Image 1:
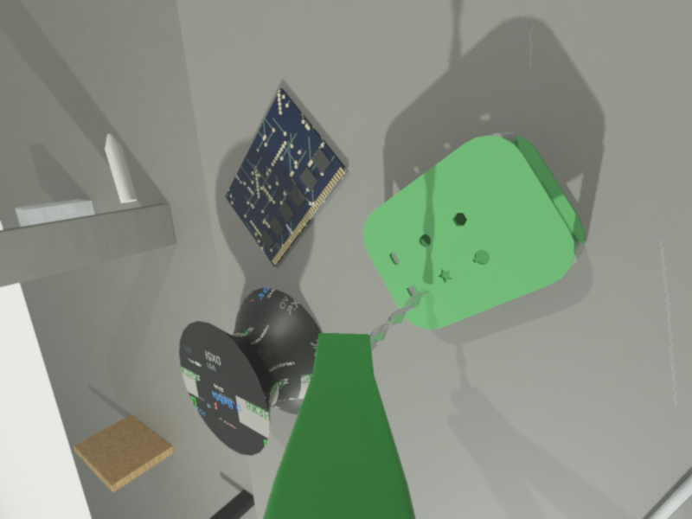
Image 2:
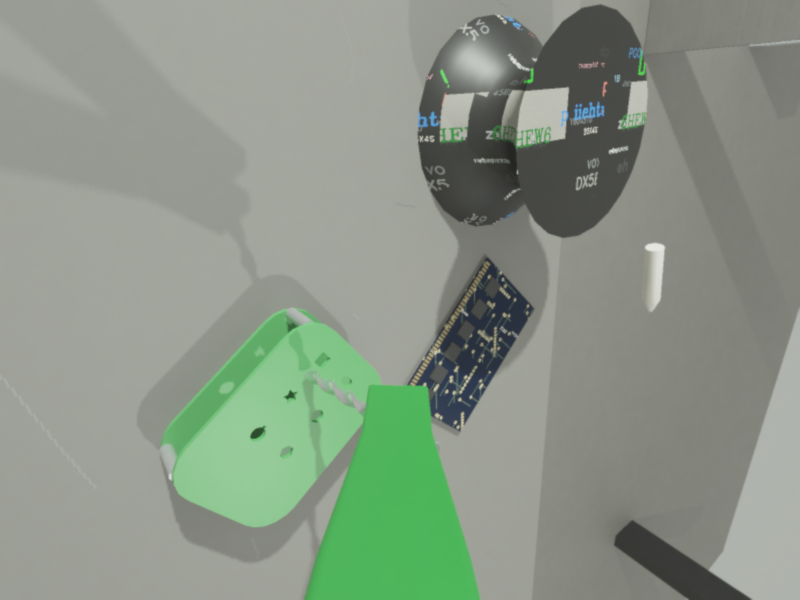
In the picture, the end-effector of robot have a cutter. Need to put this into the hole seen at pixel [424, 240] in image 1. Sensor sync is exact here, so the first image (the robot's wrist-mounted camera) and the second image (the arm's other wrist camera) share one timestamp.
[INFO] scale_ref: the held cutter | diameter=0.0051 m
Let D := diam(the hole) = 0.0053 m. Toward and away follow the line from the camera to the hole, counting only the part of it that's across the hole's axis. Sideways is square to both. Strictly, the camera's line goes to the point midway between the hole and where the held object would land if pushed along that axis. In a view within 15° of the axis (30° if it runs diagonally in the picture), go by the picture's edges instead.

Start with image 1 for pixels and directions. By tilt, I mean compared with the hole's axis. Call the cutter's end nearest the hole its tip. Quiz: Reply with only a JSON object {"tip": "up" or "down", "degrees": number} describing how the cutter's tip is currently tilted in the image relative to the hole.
{"tip": "up", "degrees": 6.0}
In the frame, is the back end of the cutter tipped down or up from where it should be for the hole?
down
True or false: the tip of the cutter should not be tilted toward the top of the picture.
True
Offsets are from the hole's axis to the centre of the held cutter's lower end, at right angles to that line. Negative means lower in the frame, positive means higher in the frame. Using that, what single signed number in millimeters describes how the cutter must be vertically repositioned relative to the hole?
+18.8 mm
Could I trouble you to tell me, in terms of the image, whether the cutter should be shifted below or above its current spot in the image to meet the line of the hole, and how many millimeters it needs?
Above, 18.8 mm
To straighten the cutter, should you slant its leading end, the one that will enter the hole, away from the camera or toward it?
away
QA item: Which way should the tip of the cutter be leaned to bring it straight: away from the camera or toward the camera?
The tip should be leaned 5.7° away from the camera.
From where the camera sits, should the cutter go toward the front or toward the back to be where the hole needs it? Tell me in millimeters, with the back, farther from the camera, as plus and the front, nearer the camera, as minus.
-11.5 mm
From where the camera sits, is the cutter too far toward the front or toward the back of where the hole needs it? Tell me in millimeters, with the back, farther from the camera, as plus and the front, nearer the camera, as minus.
+11.5 mm
